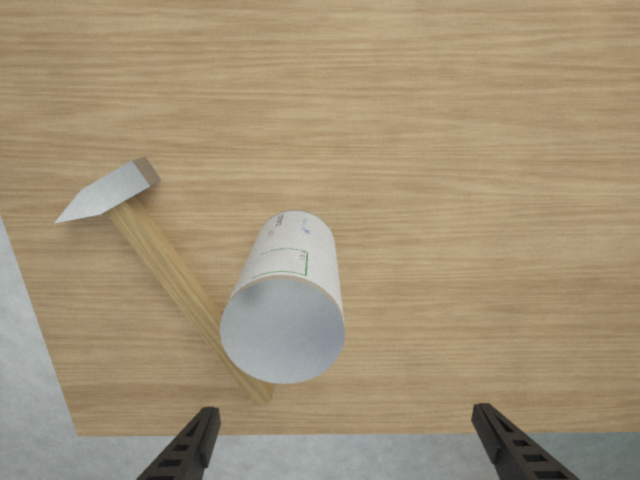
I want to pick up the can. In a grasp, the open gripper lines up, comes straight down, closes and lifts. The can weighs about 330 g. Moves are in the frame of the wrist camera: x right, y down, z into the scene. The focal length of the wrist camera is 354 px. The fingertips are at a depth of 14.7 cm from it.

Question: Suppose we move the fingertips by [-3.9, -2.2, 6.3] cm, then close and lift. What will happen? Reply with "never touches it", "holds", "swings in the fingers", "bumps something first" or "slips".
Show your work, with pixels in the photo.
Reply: Open fingertips: [184, 325] and [360, 323]
Their height above the table: 10.1 cm
Way in: clear.
The fingers overlap it by 2.1 cm from their tips.
Width at the pads: 6.6 cm
Once gripped, the pads press on it about 10° from head-on.
Weight: about 330 g
Center of mass: [290, 280], 0.8 cm horizontally from the middle of where it's gripped
The pads can hold that.
Answer: holds
